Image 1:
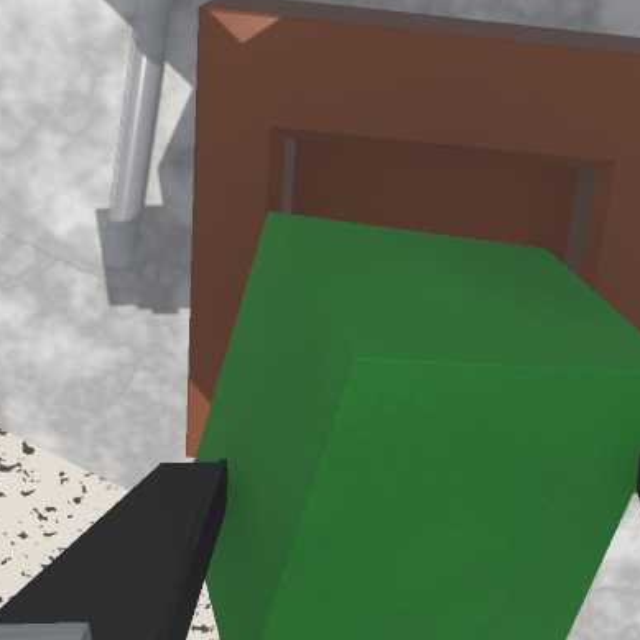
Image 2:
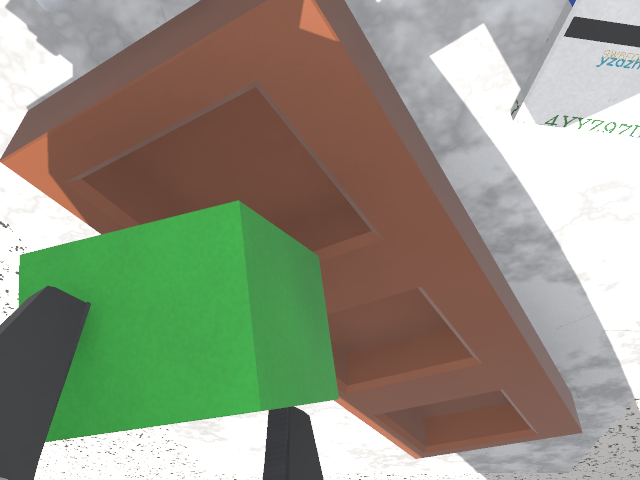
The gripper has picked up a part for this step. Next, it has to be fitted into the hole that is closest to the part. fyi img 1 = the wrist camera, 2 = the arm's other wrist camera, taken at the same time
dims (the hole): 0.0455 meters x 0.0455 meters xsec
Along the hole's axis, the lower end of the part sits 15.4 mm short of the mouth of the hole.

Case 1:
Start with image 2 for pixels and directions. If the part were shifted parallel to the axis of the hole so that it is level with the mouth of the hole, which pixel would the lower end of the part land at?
(201, 197)
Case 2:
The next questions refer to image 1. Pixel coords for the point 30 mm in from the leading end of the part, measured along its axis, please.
(471, 527)
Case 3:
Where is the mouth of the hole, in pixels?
(426, 300)
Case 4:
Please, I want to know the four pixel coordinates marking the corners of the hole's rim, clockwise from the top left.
(283, 141), (600, 173), (553, 442), (266, 417)
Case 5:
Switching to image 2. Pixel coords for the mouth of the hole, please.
(232, 212)
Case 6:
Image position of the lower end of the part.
(188, 255)
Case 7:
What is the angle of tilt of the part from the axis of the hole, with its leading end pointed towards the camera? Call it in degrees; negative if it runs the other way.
20
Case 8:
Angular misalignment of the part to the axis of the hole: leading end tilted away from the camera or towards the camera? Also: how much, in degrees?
Towards, 20°
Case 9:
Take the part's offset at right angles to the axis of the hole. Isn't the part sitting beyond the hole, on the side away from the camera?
No
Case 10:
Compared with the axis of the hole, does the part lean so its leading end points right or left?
Left
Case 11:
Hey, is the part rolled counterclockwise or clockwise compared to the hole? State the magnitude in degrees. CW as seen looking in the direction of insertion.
Clockwise, 12°
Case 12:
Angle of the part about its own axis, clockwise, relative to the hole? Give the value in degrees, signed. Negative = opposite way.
12
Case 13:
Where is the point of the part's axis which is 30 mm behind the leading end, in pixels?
(200, 415)
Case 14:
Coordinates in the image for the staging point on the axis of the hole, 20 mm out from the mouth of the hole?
(219, 288)
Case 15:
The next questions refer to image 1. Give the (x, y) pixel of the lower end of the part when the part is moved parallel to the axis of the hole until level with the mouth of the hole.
(377, 313)
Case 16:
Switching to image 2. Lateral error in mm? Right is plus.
-7 mm
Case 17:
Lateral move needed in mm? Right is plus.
7 mm
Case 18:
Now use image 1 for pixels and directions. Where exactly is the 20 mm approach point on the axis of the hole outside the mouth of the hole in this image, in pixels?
(427, 371)
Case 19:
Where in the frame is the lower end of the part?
(371, 366)
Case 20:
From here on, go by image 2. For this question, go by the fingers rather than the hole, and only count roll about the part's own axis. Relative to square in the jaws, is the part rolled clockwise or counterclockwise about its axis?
Clockwise
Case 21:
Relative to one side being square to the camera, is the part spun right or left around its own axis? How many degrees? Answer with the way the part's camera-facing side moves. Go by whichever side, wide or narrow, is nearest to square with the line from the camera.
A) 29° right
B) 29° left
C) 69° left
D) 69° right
B
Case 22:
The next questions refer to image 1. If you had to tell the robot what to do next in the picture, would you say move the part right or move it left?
I'd say move it right.
